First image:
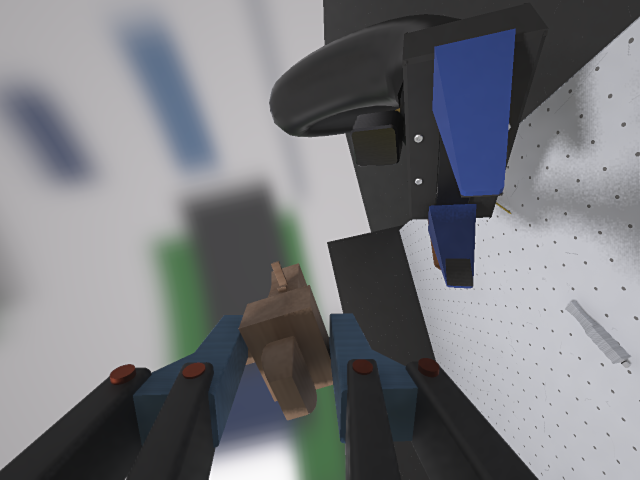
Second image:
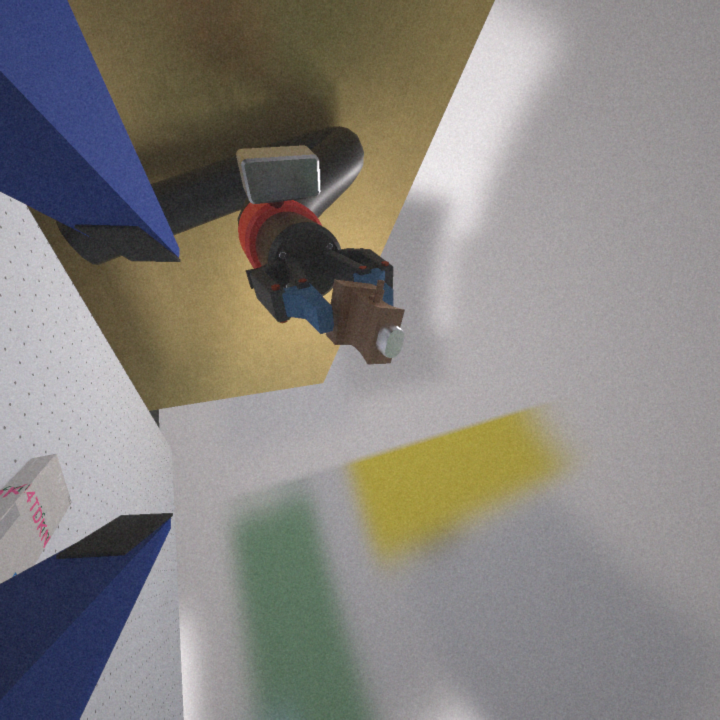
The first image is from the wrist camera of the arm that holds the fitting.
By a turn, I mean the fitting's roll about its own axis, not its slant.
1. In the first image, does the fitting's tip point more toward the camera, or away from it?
Away

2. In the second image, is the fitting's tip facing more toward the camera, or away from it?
Toward

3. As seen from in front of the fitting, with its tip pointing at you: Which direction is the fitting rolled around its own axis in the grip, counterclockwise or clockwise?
Clockwise
